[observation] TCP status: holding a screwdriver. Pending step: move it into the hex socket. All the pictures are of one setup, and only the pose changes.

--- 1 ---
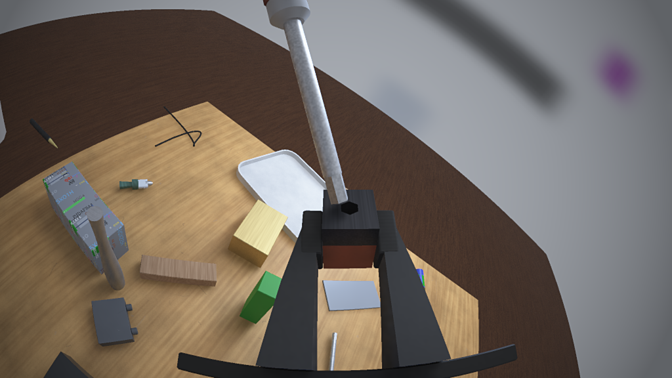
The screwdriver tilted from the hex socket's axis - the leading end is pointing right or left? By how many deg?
16.7° right
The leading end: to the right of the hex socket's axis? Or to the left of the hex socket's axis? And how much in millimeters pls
3.5 mm left
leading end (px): [339, 202]
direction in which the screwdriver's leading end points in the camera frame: [0.26, 0.96, 0.14]
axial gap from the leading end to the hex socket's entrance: 2.6 mm

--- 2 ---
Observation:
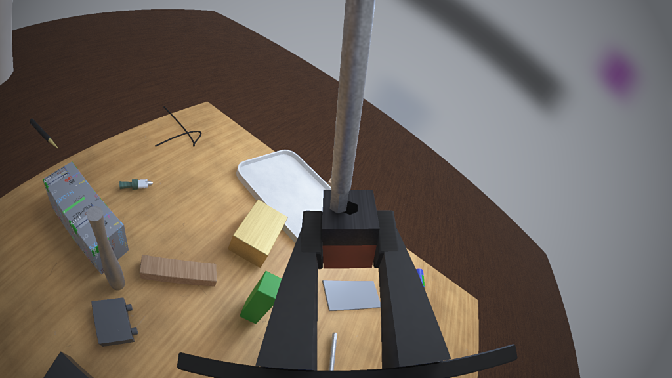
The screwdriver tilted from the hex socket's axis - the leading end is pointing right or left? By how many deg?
3.8° left
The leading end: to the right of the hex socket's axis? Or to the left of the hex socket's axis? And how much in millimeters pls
4.0 mm left
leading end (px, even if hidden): [338, 207]
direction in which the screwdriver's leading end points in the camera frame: [-0.06, 0.73, 0.68]
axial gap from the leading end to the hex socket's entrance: 0.4 mm

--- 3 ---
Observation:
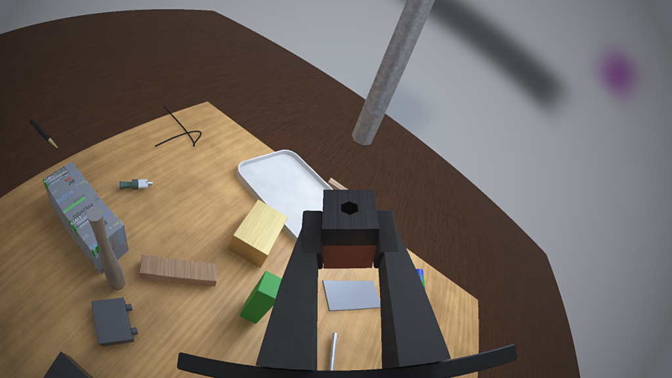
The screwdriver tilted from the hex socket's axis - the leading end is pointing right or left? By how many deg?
17.9° left
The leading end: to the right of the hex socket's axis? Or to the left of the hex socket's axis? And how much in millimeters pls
2.3 mm right
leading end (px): [360, 140]
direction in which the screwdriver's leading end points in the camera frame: [-0.31, 0.75, 0.58]
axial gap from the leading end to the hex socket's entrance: 25.9 mm

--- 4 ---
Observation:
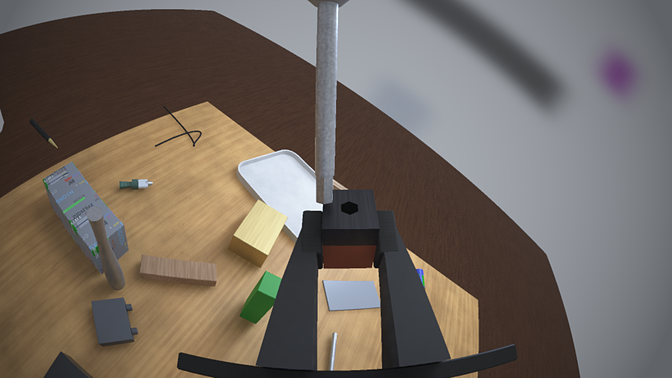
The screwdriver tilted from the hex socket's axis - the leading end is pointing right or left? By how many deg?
0.7° left
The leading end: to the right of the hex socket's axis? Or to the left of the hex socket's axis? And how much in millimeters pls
9.1 mm left
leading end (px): [324, 201]
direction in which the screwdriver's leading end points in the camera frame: [-0.02, 0.94, 0.33]
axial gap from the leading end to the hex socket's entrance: 2.1 mm

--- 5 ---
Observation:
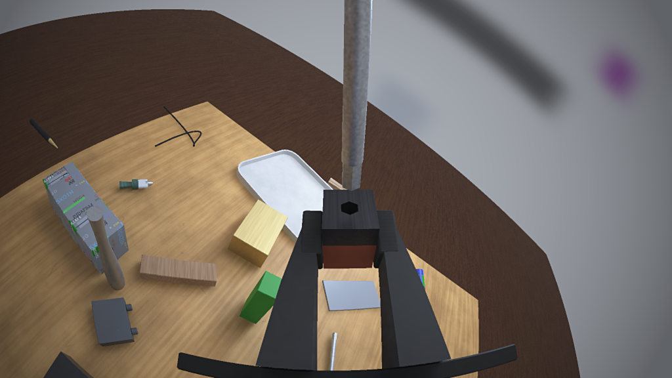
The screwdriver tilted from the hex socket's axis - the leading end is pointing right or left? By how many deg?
0.0°
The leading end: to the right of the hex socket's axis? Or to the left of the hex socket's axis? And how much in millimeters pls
0.0 mm
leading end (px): [350, 185]
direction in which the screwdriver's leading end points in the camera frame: [0.00, 0.77, 0.63]
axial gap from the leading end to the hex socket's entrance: 10.4 mm

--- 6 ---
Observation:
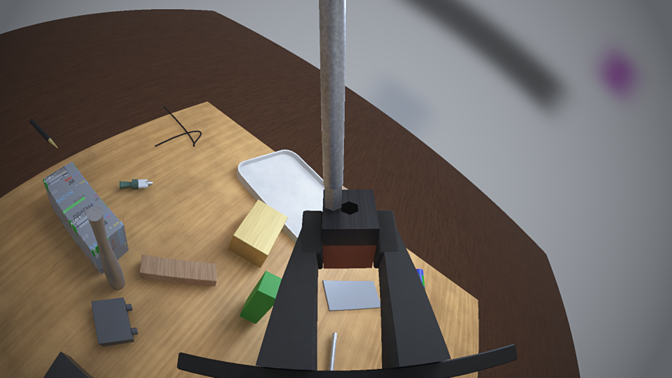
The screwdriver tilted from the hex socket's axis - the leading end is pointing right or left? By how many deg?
0.4° right
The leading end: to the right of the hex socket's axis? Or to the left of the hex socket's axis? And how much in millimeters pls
5.9 mm left
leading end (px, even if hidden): [333, 205]
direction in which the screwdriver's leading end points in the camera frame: [0.00, 0.79, 0.61]
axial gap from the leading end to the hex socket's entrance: 0.2 mm

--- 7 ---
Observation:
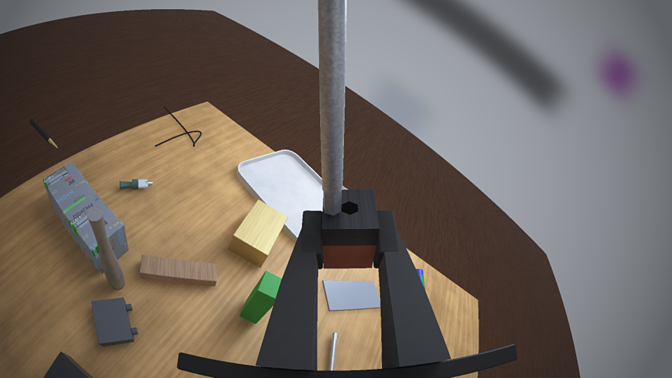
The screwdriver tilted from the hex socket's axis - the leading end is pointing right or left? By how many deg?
0.0°
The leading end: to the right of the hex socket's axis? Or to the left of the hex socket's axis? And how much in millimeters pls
6.1 mm left
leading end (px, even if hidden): [332, 209]
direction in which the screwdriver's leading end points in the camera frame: [0.00, 0.77, 0.63]
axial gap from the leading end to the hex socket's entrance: 0.5 mm

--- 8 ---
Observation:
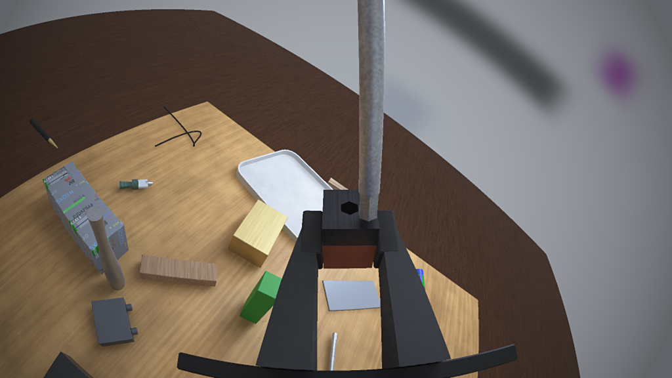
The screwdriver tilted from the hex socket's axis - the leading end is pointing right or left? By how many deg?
3.1° right
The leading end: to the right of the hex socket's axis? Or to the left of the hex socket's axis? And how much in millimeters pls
6.6 mm right
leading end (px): [367, 216]
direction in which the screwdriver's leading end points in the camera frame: [0.04, 0.85, 0.53]
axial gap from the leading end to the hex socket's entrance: 2.0 mm
